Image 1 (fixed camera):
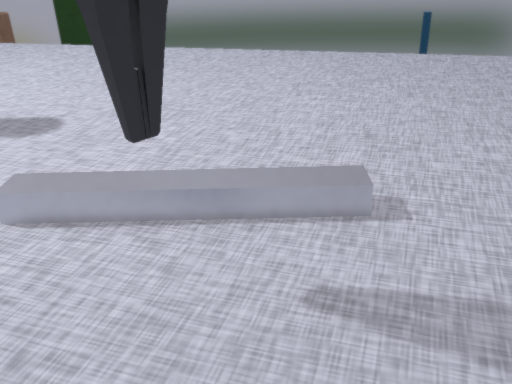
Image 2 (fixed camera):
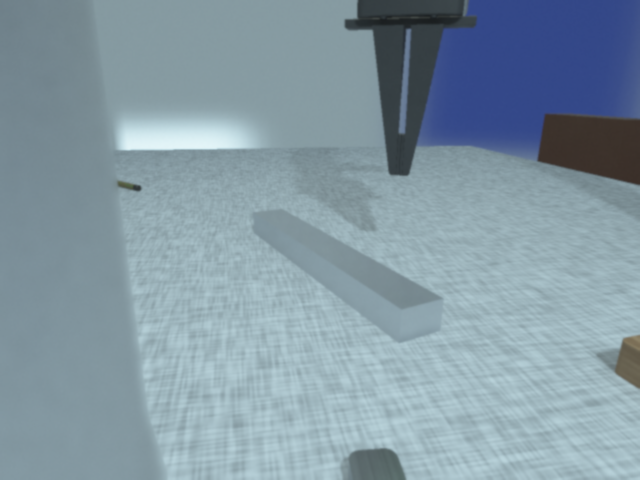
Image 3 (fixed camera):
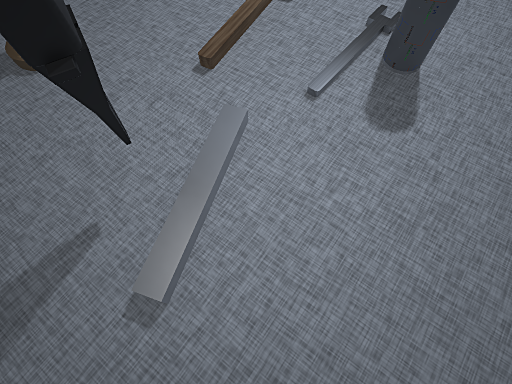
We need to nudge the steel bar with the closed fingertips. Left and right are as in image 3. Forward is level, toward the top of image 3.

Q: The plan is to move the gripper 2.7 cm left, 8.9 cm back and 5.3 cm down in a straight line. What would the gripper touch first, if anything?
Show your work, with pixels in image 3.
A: Path of the gripper's tip: [127, 139] to [105, 247]
Height above the table: 7.0 cm to 1.7 cm
Nothing is in the way.
Answer: Nothing
